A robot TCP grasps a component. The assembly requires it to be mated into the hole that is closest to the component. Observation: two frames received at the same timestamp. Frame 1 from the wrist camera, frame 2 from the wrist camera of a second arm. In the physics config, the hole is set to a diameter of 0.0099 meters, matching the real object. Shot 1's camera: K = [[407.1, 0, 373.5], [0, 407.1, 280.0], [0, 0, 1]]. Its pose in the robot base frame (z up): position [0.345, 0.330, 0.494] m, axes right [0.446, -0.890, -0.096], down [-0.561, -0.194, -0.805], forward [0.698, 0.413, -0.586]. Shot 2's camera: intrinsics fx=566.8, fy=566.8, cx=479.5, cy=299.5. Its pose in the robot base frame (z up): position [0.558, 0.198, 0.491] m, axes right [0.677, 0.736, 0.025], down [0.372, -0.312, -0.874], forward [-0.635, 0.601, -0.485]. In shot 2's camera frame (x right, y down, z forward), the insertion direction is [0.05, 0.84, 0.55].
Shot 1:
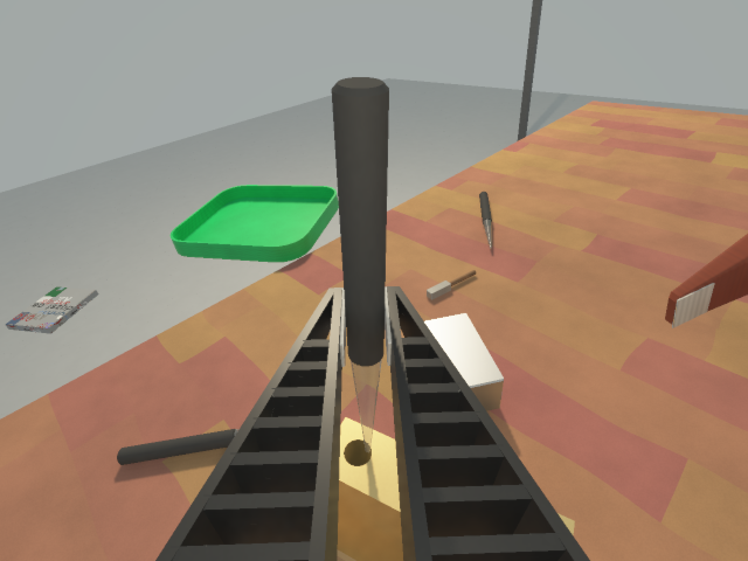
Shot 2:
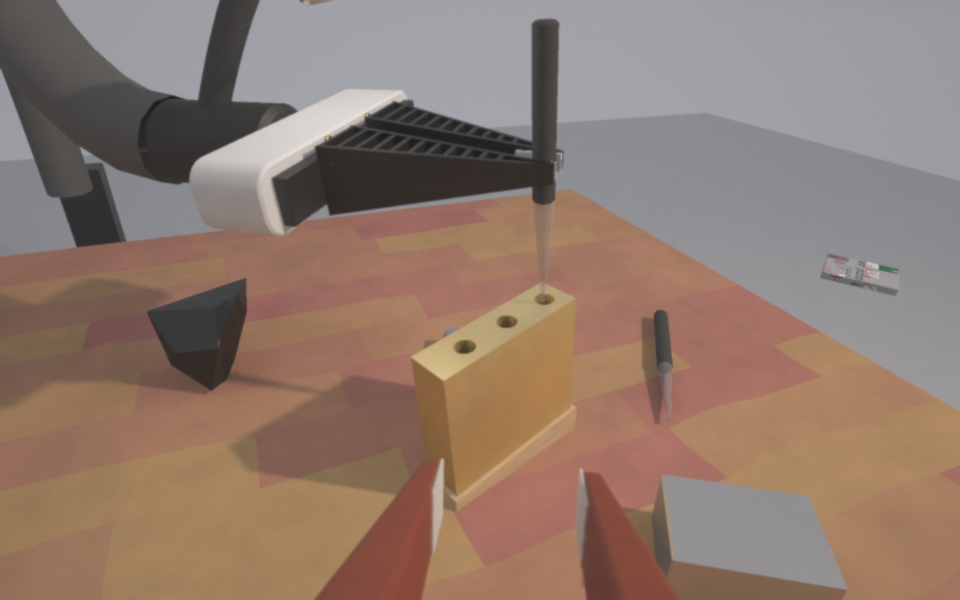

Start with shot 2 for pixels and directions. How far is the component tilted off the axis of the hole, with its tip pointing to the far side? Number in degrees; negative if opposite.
0.0
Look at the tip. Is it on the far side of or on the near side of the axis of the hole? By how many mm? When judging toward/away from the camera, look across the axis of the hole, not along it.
3.5 mm to the near side
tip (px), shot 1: (367, 450)
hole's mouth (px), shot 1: (357, 452)
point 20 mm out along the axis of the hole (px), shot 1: (356, 420)
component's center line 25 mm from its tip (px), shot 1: (367, 408)
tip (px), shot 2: (542, 301)
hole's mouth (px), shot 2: (544, 299)
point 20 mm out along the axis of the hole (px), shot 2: (544, 262)
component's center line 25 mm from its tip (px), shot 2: (543, 254)
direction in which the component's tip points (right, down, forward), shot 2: [0.05, 0.84, 0.55]
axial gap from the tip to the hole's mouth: 1.2 mm
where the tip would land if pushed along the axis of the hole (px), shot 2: (542, 303)
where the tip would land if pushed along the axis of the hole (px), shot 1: (368, 451)
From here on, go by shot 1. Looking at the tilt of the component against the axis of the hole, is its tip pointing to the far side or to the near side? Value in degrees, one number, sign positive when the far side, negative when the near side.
0.0
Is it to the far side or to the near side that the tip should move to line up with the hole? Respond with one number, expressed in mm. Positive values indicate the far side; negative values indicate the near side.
0.0
